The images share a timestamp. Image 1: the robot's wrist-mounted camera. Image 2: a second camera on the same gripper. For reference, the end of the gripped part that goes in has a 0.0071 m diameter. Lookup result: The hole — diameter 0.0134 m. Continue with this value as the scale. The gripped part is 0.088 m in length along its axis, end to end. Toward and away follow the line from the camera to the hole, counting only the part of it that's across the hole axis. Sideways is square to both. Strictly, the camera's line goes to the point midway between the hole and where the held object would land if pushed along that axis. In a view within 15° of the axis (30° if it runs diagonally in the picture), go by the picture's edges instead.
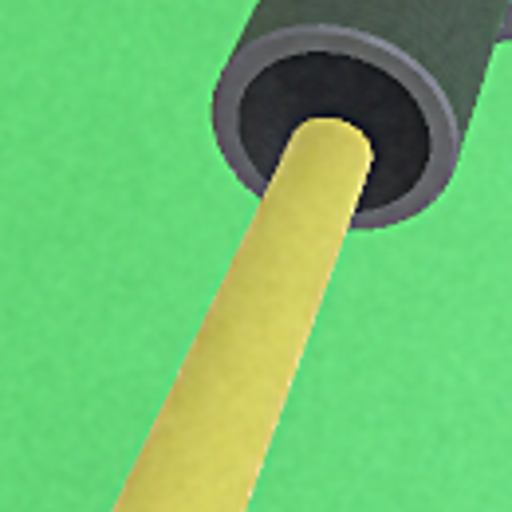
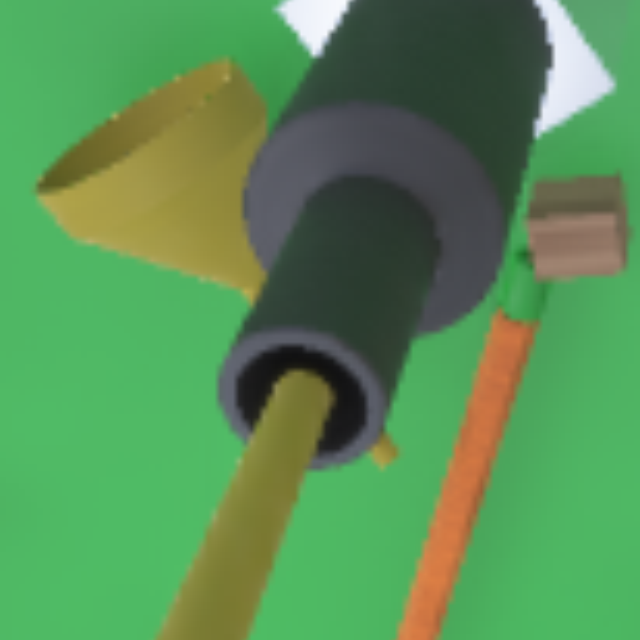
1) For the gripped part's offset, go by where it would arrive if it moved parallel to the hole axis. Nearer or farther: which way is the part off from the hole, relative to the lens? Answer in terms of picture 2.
Nearer
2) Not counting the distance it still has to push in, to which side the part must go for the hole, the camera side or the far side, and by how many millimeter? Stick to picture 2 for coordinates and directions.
To the far side, 1.2 mm.
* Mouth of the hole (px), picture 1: (334, 134)
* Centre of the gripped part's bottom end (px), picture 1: (331, 151)
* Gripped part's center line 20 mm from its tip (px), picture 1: (259, 322)
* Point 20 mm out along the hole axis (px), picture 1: (264, 303)
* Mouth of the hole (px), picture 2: (301, 402)
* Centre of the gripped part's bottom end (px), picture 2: (303, 395)
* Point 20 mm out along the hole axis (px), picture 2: (252, 521)
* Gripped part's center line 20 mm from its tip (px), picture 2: (254, 513)
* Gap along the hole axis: 0.4 mm
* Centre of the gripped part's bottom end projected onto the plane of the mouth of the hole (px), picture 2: (304, 392)
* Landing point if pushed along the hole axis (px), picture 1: (332, 148)
